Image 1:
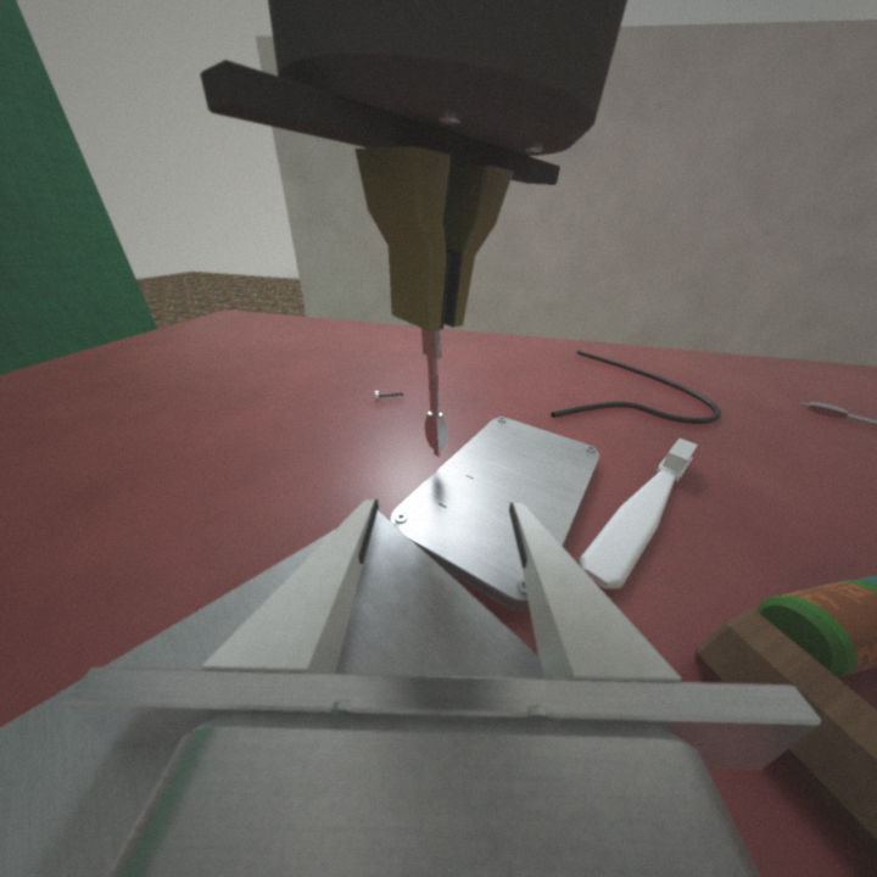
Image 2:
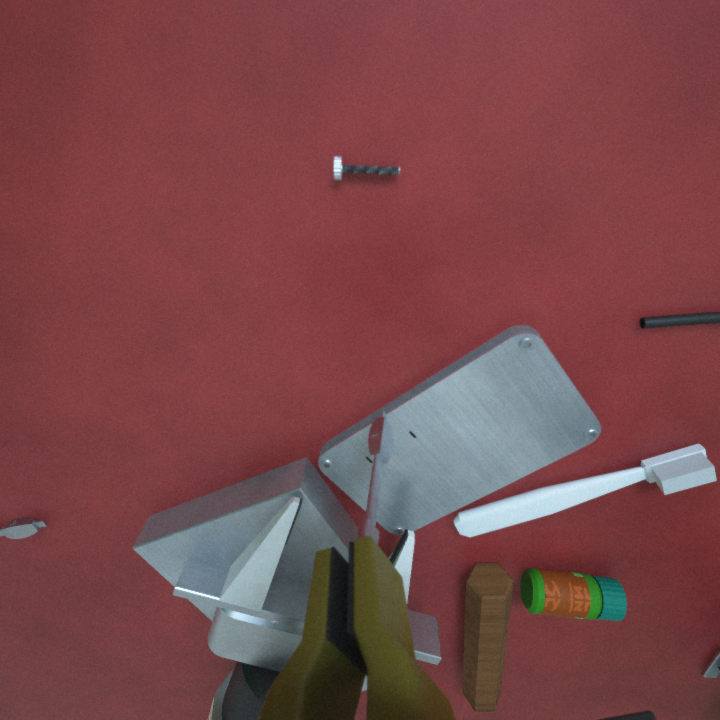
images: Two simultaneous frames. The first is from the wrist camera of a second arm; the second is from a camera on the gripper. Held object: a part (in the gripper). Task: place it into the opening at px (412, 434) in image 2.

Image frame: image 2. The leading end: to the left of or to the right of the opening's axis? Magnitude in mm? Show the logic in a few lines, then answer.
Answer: Leading end at (384, 414), opening at (412, 434)
Gap along the axis ≈ 5.2 mm
Pushed straight in, it lands at (384, 406)
Its miss has a component of 26.6 px to the left
Scale that way ≈ 2.34 px/mm
Offset = 26.6 / 2.34 = 11.4 mm
So: 11.4 mm left

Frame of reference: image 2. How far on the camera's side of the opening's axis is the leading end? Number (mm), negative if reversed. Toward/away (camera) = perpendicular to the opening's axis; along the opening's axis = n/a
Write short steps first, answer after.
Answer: Image 2: leading end at (384, 414), opening at (412, 434)
Image 1: leading end at (437, 455), opening at (469, 476)
Let g be the gap along the axis, d the offset away from image 2's camera, and s the offset to the right in image 2
s ≈ -11.4 mm
In image 2 it looks -9.0 mm out along the axis: 0.63 g + 0.78 d + 0.03 s = -9.0
In image 1 it looks 8.8 mm out along the axis: 0.77 g - 0.55 d + 0.32 s = 8.8
Solving: g = 5.2 mm, d = -15.3 mm
So: 15.3

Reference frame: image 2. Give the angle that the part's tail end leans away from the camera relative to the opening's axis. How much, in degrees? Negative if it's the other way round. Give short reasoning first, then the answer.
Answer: If it were straight, the part would be seen about 37° from end-on
It's seen about 40° from end-on
Its tail end leans 40 - 37 = 3° further from the camera, so its leading end points nearer to the camera
So: 3

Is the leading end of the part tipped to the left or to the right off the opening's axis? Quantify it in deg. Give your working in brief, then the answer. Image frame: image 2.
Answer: Leading end at (384, 414)
50 mm back along its center line: (371, 513)
If it were straight, that would be at (385, 508)
The difference has a component of 14.4 px to the left
At about 3.12 px/mm, that's 14.4 / 3.12 = 4.6 mm
Its tail end leans asin(4.6 / 50) = 5° that way, so its leading end points to the right
So: 5 degrees right

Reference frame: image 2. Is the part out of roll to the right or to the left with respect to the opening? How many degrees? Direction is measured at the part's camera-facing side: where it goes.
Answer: Can't tell exactly from this view: probably between 15 degrees left and 18 degrees right. I'd look again from closer, or from another side.
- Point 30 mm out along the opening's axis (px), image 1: (475, 425)
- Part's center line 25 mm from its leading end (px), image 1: (435, 415)
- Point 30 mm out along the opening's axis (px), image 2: (416, 484)
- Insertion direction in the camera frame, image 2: [0.04, -0.50, 0.87]
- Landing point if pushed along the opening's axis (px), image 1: (436, 463)
